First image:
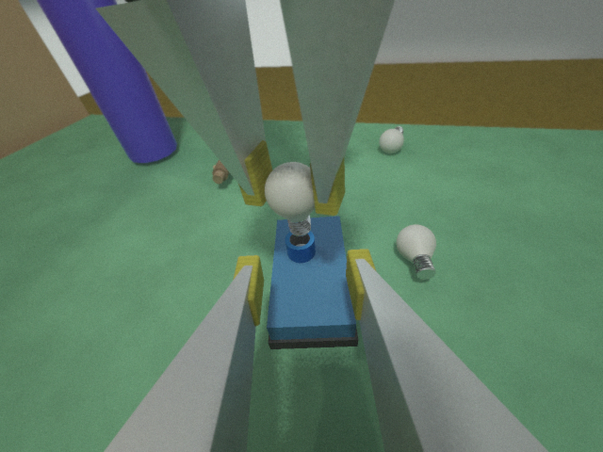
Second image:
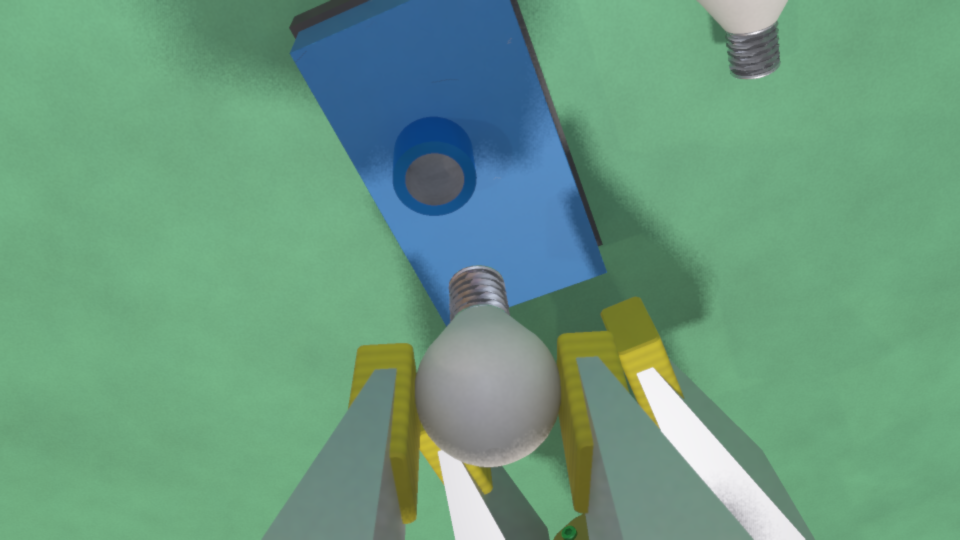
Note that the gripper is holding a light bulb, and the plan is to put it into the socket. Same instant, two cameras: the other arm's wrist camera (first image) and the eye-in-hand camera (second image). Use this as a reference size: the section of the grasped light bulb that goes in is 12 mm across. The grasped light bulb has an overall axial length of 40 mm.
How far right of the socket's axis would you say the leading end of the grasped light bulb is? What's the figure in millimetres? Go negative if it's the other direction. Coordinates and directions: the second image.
7.2
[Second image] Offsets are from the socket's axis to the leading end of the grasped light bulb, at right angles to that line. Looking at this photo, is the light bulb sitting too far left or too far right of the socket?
It's sitting too far right.
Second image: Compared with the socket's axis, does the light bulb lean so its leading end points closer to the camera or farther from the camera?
Closer
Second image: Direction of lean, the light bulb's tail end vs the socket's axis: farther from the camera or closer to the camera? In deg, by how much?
7° farther
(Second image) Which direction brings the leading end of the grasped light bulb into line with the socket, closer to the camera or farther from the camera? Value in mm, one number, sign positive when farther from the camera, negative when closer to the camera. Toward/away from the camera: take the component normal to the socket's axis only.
-12.6
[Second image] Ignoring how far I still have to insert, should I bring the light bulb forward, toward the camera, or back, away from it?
I should bring it forward.
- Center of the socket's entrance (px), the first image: (299,238)
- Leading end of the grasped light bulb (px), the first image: (300,228)
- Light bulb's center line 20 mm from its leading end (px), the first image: (295,202)
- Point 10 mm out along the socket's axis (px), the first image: (298,227)
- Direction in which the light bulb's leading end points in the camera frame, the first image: [0.12, 0.64, 0.76]
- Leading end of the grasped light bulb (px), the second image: (476,284)
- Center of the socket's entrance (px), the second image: (434,180)
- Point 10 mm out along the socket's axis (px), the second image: (435,203)
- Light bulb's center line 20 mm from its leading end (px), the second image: (484,359)
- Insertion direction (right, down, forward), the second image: [-0.07, -0.59, 0.80]
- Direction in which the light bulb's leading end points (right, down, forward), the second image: [-0.08, -0.68, 0.73]
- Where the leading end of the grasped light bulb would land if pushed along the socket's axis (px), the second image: (469,225)
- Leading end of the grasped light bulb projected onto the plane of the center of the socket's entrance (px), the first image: (303,255)
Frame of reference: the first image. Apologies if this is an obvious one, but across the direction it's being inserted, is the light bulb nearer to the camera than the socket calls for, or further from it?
nearer
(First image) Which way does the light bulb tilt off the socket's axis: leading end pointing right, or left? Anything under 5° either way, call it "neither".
neither
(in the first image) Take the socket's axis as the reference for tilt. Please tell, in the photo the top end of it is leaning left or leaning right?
left
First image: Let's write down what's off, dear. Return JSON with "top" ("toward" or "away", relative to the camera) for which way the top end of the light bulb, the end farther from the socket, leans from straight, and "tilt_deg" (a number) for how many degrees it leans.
{"top": "toward", "tilt_deg": 6}
